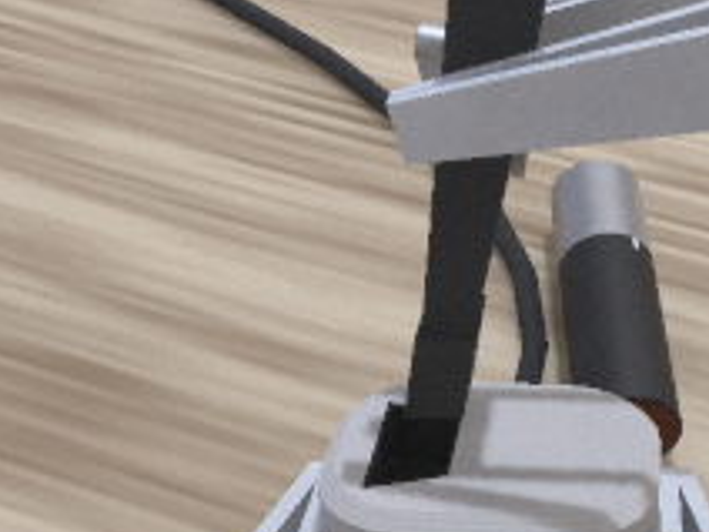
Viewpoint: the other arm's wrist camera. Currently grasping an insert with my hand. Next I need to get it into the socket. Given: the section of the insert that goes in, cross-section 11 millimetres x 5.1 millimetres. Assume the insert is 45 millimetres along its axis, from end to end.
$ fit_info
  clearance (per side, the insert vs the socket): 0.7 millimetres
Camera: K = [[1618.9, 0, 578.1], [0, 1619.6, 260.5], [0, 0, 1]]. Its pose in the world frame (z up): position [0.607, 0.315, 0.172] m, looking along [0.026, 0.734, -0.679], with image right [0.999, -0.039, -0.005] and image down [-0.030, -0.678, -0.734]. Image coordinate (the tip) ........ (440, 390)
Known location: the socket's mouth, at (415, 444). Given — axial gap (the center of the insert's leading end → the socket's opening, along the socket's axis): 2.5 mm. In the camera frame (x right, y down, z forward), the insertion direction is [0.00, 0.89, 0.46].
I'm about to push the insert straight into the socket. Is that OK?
No. Swing the insert's tail end 9° left and 3° away from the camera, pivoting on its tip. Move the insert 2.5 mm left and 4.6 mm toward the camera. Then push it straight in.

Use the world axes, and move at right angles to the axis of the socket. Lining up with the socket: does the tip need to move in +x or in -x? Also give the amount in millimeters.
2.1 mm -x

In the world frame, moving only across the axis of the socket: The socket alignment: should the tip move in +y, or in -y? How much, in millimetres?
4.6 mm -y

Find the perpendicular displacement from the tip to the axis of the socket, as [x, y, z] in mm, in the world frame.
[-2.1, -4.6, 1.3]

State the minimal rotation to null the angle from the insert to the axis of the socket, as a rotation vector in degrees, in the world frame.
[-2, -9, 3]

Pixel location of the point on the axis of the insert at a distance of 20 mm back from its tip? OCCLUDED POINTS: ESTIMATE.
(470, 193)

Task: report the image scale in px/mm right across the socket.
11.5

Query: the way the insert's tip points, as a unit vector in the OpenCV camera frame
[-0.17, 0.86, 0.48]

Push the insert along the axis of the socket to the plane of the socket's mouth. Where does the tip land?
(441, 414)

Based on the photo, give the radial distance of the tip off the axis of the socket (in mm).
5.3
